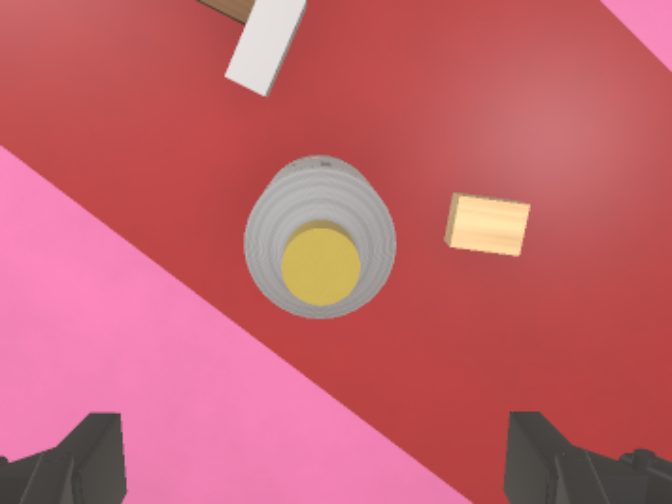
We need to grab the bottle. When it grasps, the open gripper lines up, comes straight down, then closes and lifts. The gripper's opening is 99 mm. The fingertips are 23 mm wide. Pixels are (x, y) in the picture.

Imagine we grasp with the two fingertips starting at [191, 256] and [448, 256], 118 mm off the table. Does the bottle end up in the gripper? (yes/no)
yes
